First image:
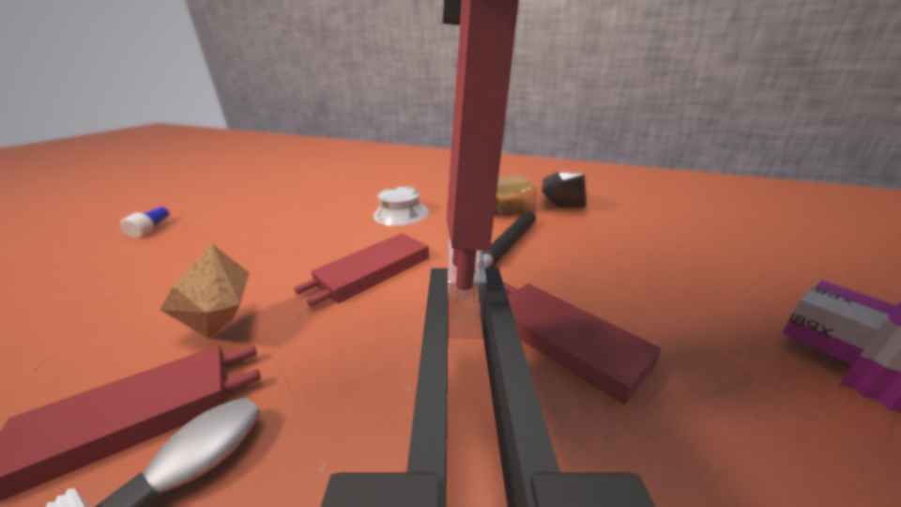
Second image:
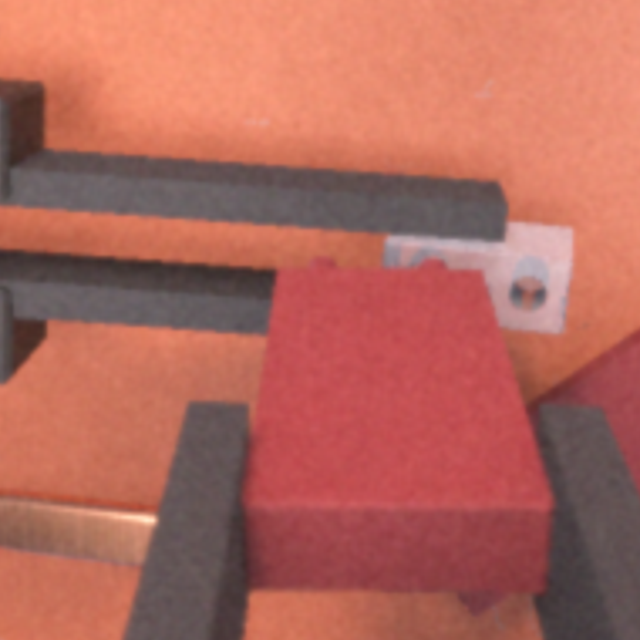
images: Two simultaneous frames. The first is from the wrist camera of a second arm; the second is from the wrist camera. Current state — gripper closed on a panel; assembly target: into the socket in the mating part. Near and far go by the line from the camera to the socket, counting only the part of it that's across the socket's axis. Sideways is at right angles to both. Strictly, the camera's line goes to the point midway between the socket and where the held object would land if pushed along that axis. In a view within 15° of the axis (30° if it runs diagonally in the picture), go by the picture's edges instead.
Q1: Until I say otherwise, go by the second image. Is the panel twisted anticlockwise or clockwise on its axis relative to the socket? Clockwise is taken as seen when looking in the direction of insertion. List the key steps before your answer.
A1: Across its leading end, its midline runs from [307, 269] to [447, 271]
Matched to the socket, that would run from [307, 266] to [447, 274]
So it's rolled about 3° anticlockwise
Answer: anticlockwise
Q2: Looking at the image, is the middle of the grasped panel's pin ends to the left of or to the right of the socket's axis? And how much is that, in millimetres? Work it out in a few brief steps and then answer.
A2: Leading end at [377, 270], socket at [473, 288]
Gap along the axis ≈ 2.4 mm
Pushed straight in, it lands at [379, 266]
Its miss has a component of 93.6 px to the left
Scale that way ≈ 6.56 px/mm
Offset = 93.6 / 6.56 = 14.3 mm
Answer: left, 14.3 mm
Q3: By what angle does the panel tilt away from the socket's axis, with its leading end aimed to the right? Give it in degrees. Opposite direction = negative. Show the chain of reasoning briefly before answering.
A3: Leading end at [377, 270]
50 mm back along its center line: [386, 409]
If it were straight, that would be at [311, 374]
The difference has a component of 83.7 px to the right
At about 8.7 px/mm, that's 83.7 / 8.7 = 9.6 mm
Its back end leans asin(9.6 / 50) = 11° that way, so its leading end points to the left
Answer: -11
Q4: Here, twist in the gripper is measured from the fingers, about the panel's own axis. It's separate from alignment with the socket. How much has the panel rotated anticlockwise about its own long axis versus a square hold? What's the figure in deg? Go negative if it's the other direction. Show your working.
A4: Across its leading end, its midline runs from [307, 269] to [447, 271]
Square in the fingers, that would run from [307, 269] to [447, 271]
So it's rolled about 0°
Answer: 0
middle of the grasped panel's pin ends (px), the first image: [461, 275]
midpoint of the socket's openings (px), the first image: [465, 257]
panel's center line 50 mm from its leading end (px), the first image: [478, 92]
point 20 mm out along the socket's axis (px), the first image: [467, 201]
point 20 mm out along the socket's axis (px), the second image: [461, 324]
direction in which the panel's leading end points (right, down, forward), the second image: [0.01, -0.37, 0.93]
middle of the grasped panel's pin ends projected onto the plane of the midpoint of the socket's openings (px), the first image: [461, 282]
